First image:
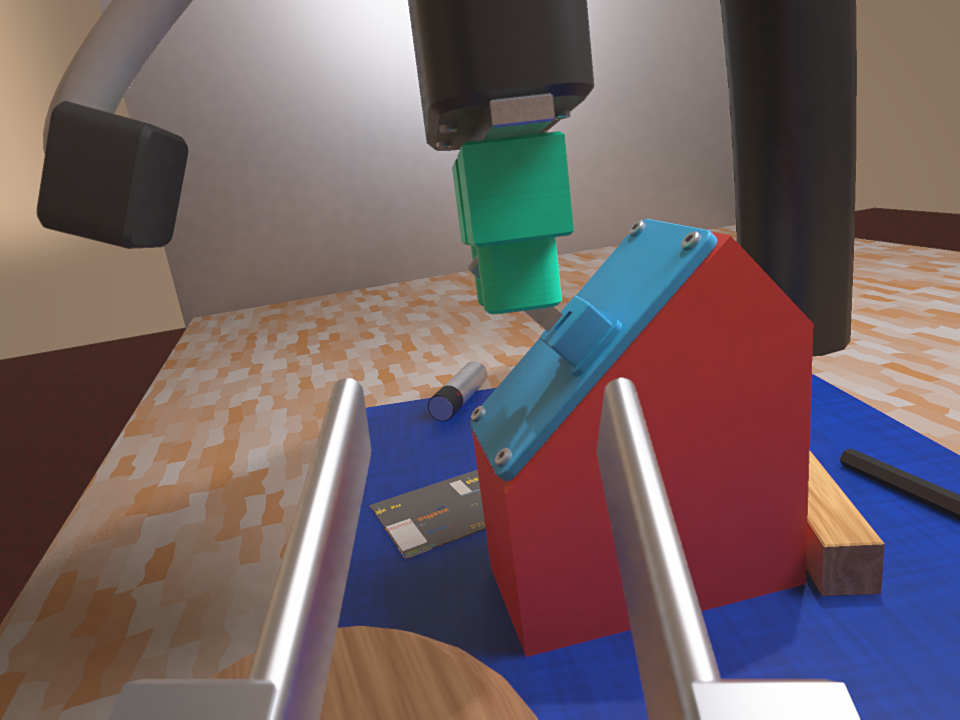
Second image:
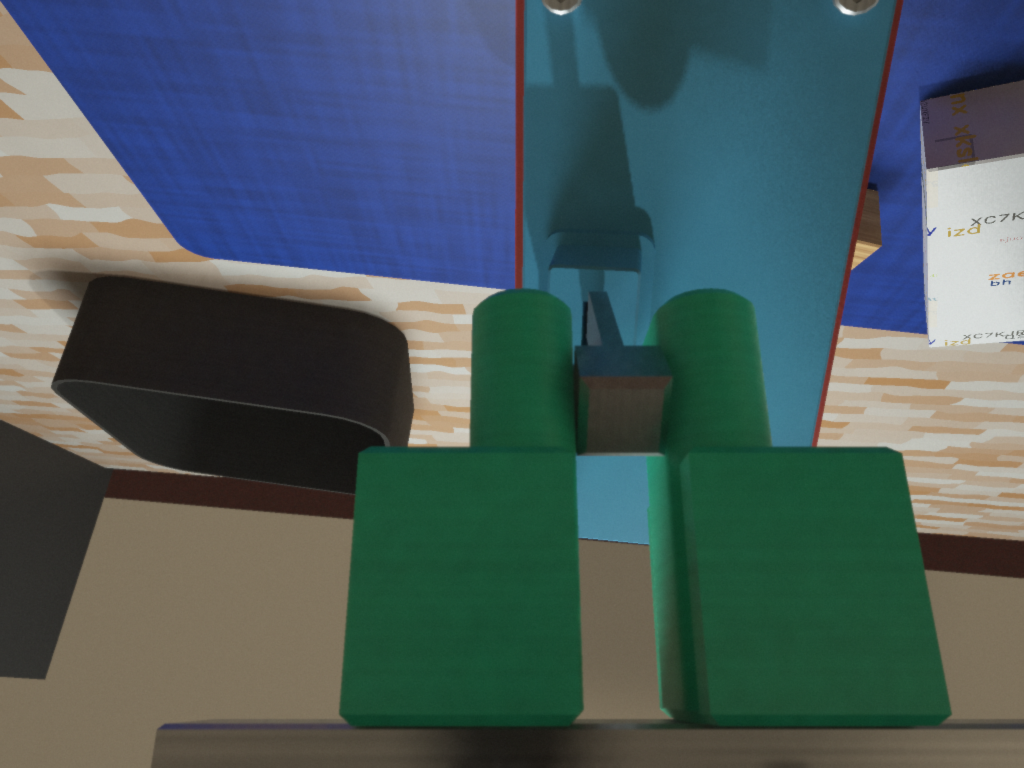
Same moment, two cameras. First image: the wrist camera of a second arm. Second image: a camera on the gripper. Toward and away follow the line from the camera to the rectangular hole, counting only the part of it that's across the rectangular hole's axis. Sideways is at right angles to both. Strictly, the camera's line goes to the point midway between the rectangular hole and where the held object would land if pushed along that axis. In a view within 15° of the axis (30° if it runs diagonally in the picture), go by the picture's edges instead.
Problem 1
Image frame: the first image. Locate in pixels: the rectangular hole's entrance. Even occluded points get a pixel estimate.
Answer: [563, 320]
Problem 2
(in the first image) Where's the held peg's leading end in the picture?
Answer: [554, 323]
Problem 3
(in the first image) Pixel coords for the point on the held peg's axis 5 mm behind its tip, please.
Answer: [543, 312]
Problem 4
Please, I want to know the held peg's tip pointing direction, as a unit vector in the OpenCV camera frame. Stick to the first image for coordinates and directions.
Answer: [0.76, 0.63, 0.19]
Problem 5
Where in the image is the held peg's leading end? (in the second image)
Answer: [596, 314]
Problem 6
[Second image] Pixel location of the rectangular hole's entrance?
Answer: [591, 325]
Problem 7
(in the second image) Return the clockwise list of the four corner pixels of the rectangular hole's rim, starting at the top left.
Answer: [582, 301], [602, 302], [600, 348], [580, 347]
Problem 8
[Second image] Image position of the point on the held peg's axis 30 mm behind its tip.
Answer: [622, 412]
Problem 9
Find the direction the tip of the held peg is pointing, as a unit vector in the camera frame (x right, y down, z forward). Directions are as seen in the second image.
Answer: [0.00, -0.44, 0.90]
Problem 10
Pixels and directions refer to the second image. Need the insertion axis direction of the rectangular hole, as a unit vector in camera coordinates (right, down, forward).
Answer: [0.16, -0.43, 0.89]
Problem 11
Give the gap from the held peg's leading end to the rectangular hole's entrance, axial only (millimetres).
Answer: 1.3 mm
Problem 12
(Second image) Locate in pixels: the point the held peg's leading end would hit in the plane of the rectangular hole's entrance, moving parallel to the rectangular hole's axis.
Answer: [597, 311]
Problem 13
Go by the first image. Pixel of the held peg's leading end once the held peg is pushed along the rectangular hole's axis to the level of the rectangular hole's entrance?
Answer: [557, 325]
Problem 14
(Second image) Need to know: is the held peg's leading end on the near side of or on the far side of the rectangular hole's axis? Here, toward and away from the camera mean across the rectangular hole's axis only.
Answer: Near side
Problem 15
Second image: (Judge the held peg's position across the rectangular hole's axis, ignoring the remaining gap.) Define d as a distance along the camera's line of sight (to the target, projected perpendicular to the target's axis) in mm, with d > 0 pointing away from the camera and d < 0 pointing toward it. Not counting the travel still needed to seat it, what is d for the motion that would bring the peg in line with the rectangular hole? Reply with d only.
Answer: 2.3
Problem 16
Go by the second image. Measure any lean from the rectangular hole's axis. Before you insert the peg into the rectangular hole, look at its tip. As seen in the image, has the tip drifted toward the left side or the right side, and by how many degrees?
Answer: The left side, 9 degrees
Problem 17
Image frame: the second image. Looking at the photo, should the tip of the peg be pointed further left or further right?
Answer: It should be pointed further right.
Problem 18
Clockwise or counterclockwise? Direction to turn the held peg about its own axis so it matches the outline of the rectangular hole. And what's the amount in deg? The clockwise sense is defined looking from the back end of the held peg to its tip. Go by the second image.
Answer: 0°
